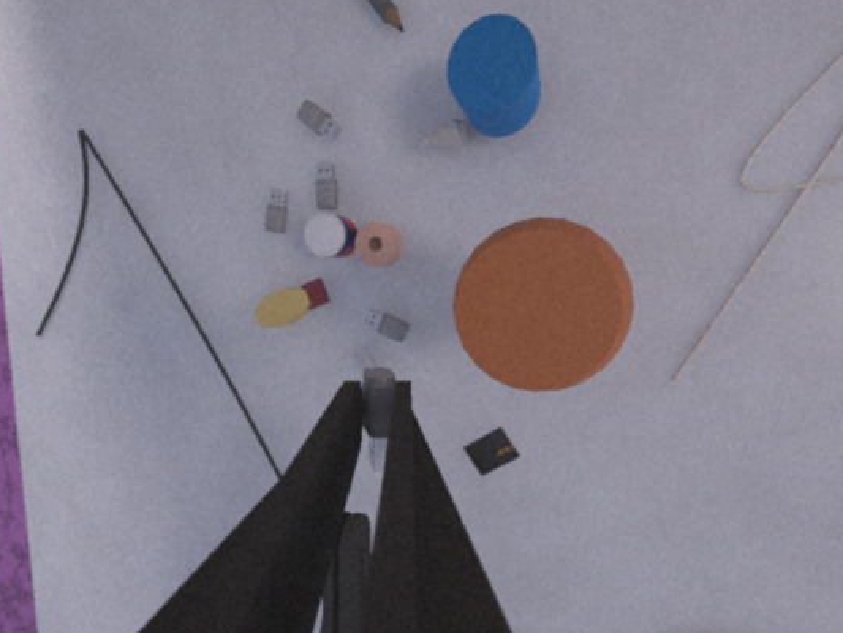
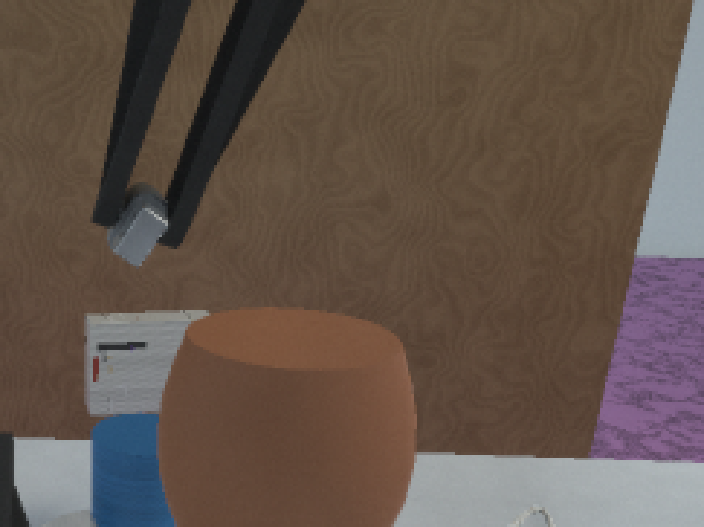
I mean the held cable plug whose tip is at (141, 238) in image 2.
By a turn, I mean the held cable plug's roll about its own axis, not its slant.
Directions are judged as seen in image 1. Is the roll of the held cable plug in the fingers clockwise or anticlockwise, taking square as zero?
Anticlockwise
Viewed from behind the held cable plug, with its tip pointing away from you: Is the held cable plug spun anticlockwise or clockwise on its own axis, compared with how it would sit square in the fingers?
Anticlockwise
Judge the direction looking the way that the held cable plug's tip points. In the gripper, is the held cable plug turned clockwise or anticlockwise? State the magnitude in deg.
15.2 degrees anticlockwise
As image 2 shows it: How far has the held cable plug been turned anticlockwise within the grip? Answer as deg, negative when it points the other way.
-15.2
